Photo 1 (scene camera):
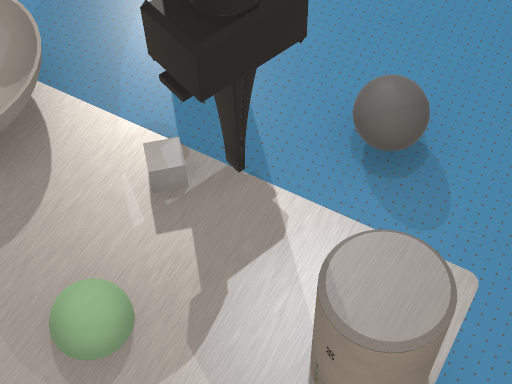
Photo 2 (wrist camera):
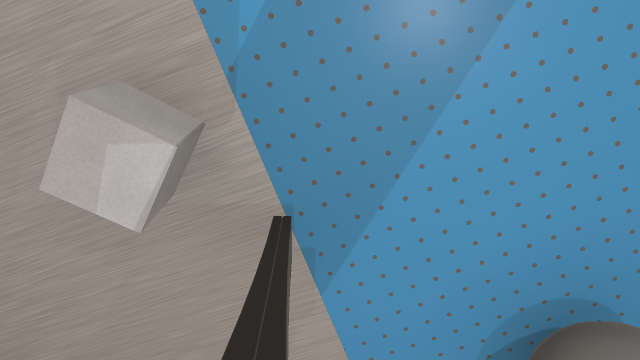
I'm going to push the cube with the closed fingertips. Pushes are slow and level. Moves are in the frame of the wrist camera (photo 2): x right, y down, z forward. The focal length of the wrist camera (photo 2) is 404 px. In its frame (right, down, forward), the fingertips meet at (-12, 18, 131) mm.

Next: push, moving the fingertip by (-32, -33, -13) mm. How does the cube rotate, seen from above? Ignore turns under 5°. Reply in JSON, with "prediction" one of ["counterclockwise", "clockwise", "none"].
{"prediction": "counterclockwise"}

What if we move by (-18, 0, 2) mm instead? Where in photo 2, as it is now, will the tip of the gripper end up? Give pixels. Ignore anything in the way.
(228, 234)
